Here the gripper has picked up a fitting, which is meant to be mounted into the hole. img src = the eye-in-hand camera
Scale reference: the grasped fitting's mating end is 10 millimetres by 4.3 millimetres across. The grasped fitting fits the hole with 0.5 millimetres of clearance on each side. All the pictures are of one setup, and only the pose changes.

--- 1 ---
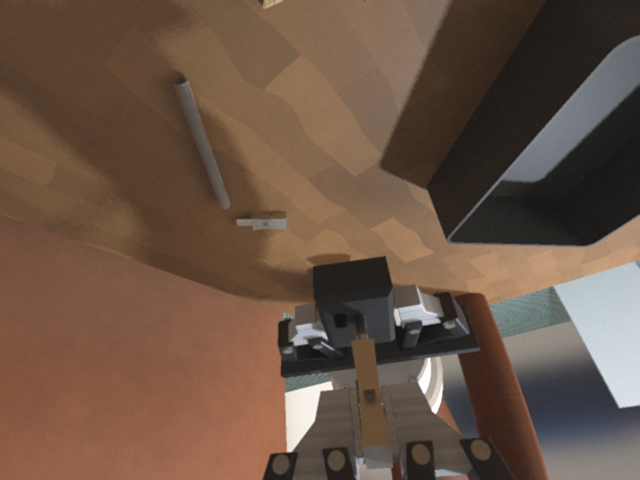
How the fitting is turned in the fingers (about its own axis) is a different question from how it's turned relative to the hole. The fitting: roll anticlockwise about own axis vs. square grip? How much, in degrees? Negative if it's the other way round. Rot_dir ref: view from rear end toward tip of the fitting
0.0
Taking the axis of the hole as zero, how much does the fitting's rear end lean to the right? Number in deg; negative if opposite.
0.0

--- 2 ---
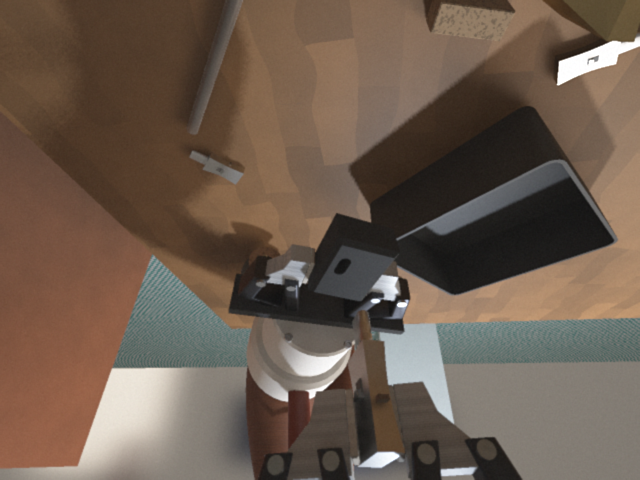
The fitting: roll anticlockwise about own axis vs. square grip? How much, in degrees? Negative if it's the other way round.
-21.6
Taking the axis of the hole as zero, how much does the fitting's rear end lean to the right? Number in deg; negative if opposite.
0.0

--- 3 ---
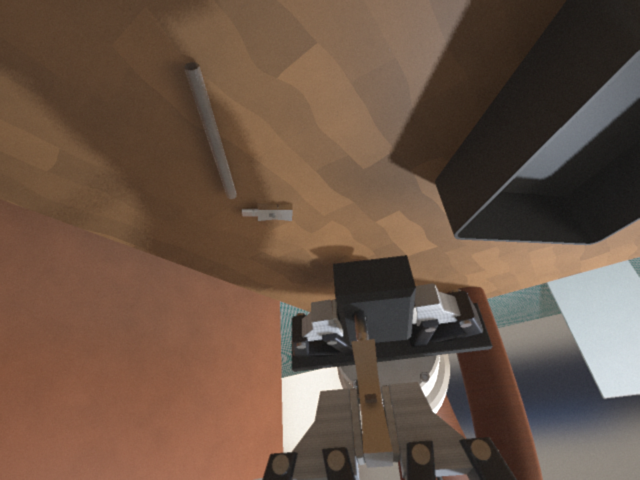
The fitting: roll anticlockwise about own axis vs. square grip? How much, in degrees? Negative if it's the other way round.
0.0
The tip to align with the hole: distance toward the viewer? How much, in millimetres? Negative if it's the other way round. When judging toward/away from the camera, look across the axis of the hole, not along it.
-2.3
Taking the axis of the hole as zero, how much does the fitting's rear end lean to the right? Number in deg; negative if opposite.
0.6

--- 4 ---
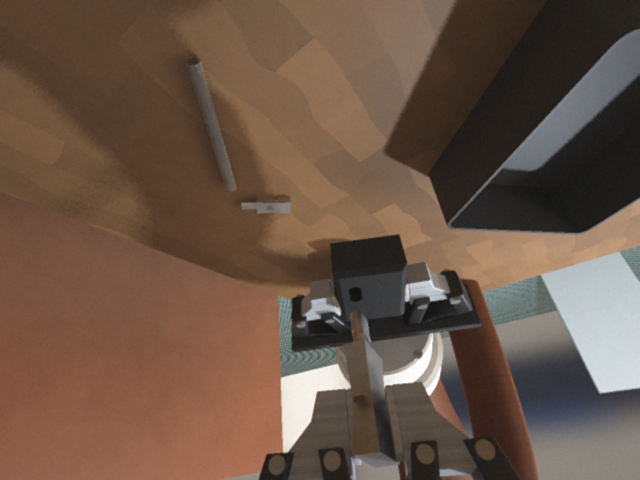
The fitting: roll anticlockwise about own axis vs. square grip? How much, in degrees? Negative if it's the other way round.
17.7
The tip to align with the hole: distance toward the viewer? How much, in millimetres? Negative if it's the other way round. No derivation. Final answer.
-3.1
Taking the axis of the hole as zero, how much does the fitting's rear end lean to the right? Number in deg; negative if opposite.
0.0

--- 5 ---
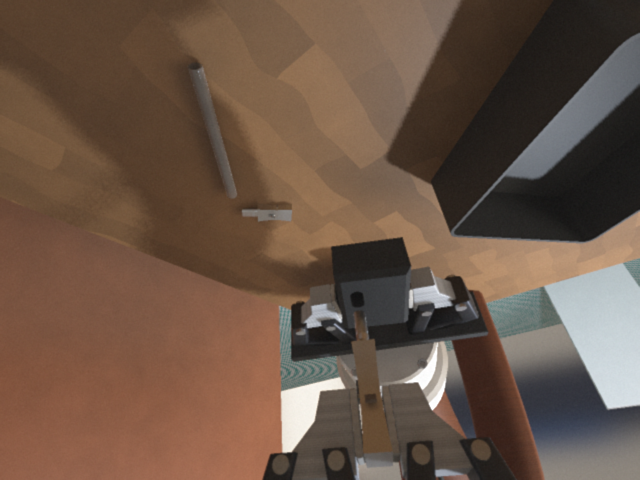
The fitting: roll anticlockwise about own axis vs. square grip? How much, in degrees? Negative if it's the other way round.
0.0
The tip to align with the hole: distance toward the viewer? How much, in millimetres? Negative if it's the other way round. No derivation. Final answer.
0.0
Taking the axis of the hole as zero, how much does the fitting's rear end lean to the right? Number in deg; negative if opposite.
0.0
